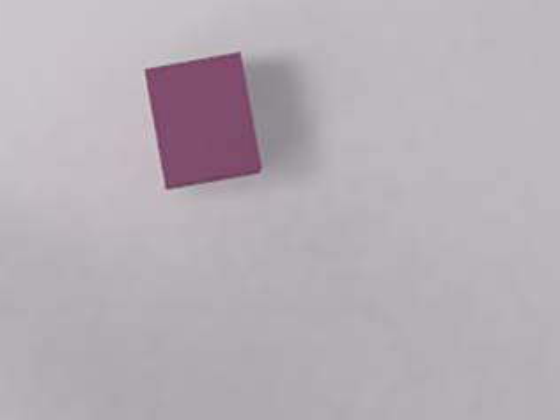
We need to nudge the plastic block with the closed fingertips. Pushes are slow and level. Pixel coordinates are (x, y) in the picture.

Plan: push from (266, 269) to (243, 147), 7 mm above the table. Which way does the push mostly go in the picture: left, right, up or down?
up

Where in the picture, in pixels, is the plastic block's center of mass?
(202, 121)

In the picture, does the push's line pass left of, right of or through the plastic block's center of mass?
Right of it

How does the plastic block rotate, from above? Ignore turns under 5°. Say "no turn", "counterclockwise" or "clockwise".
counterclockwise
